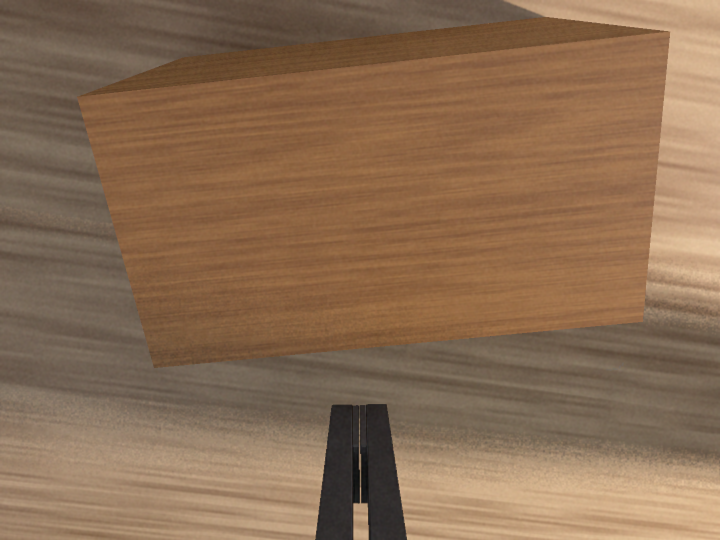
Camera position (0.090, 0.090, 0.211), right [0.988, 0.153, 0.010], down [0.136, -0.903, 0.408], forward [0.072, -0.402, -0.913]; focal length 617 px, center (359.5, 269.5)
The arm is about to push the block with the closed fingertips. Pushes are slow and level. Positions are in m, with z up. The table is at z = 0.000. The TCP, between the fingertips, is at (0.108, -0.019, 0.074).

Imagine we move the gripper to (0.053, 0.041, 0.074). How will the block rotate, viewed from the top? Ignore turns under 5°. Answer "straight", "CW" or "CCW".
CW
